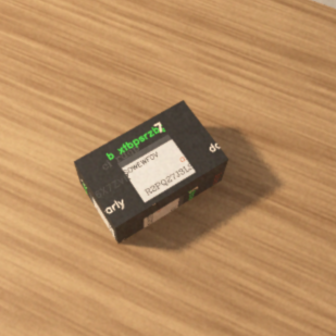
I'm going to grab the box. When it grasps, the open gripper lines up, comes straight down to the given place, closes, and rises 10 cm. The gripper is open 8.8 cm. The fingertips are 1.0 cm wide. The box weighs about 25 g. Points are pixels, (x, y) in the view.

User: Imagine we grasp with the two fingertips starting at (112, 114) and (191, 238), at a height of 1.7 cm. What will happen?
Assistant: It's held firmly, and lifts cleanly.
